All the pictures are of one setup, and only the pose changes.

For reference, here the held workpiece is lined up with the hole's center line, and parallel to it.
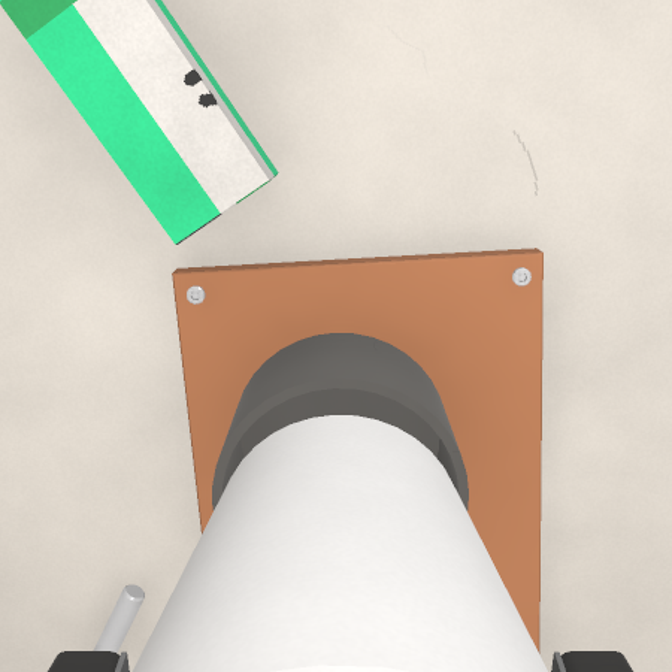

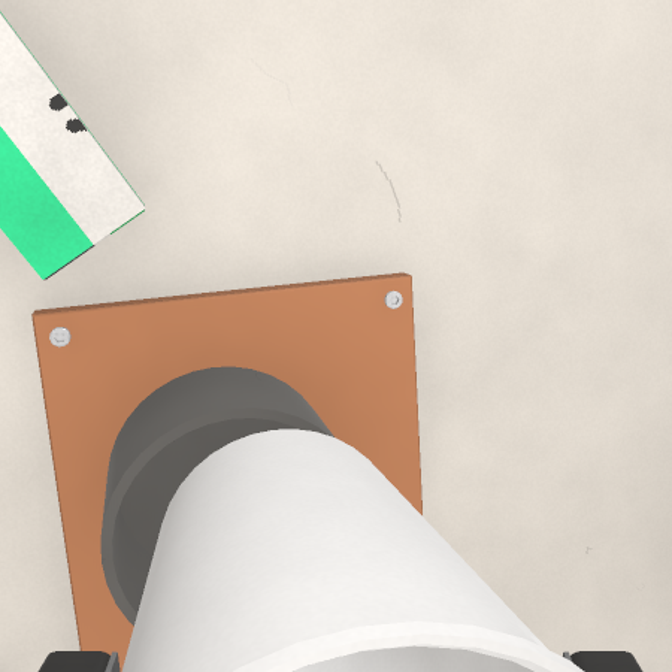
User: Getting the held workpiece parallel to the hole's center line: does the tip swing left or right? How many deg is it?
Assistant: Left, 4°
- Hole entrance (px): (241, 537)
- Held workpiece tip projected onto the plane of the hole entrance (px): (277, 531)
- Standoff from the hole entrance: 6.2 mm

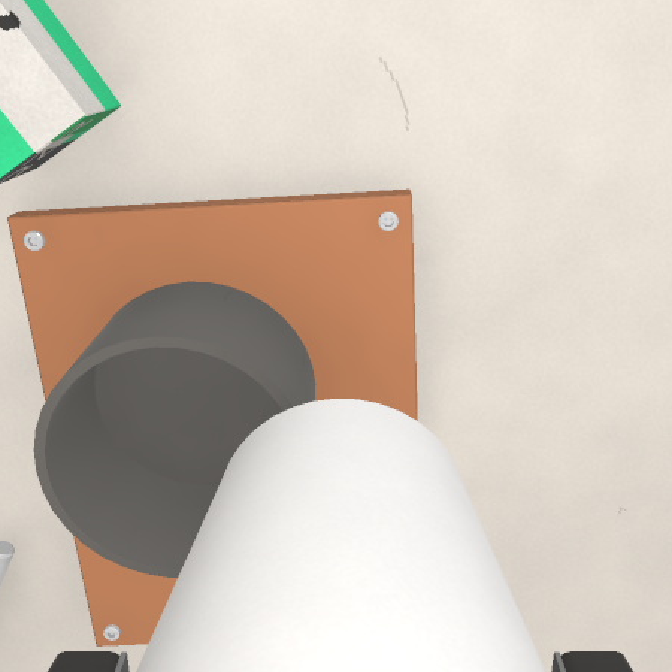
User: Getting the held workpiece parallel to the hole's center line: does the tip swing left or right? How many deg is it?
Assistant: 0°
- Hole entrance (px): (172, 464)
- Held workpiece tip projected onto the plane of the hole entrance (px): (341, 496)
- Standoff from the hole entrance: 4.1 mm

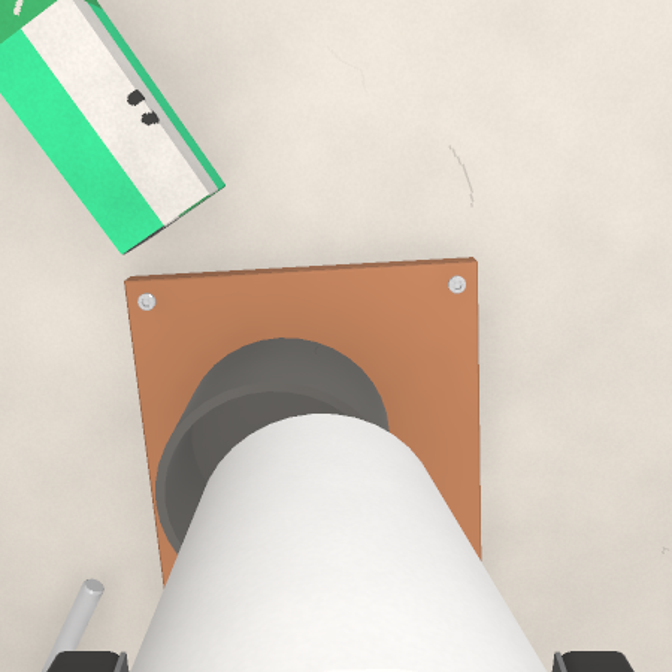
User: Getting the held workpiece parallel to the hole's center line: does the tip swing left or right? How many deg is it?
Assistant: Right, 4°
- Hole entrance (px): (276, 497)
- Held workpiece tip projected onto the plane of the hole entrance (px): (322, 480)
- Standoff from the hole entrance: 19.8 mm
